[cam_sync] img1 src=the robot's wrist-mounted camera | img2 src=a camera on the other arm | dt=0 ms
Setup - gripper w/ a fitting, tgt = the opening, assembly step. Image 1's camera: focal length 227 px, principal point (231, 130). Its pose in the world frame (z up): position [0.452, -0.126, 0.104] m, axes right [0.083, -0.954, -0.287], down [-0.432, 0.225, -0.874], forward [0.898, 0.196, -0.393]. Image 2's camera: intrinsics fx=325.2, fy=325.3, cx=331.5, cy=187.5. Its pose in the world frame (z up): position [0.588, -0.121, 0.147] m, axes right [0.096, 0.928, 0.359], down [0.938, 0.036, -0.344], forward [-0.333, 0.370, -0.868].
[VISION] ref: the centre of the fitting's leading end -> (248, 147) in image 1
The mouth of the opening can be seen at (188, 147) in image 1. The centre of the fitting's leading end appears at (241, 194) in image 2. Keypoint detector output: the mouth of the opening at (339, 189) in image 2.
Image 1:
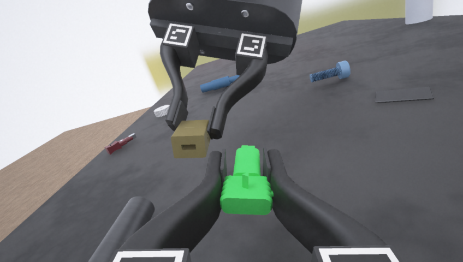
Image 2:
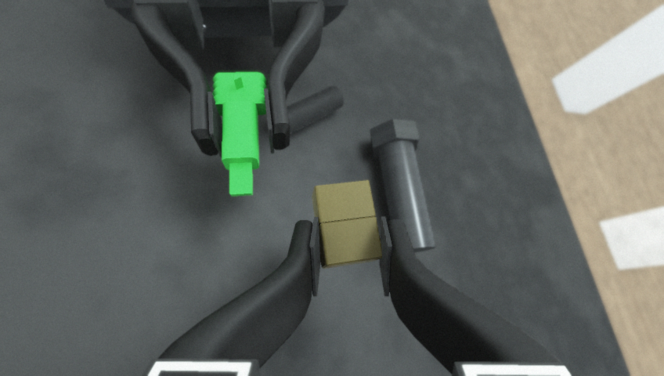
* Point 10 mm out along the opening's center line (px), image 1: (184, 156)
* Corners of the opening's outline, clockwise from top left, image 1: (181, 144), (195, 144), (196, 149), (181, 150)
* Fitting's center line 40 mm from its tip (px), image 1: (246, 201)
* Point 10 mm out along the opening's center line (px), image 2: (334, 160)
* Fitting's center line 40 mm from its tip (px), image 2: (240, 85)
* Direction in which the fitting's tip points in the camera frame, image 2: [0.09, 0.95, -0.30]
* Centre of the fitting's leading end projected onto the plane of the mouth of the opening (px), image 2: (241, 200)
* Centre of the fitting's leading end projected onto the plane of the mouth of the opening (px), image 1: (247, 145)
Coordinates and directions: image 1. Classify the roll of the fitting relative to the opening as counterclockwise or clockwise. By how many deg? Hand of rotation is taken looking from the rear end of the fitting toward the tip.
Clockwise, 1°
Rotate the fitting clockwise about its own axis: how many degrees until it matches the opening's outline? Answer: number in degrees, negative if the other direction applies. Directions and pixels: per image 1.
-1
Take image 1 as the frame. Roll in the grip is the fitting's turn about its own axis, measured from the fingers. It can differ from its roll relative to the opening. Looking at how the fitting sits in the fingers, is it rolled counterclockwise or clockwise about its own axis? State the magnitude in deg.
Clockwise, 1°
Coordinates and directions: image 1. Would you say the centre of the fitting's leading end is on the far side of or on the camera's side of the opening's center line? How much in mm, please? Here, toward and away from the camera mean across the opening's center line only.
Camera's side, 6 mm
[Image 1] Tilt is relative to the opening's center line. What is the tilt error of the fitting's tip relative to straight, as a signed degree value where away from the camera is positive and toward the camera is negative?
-2°
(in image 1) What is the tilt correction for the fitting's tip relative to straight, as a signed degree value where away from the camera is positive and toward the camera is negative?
+2°
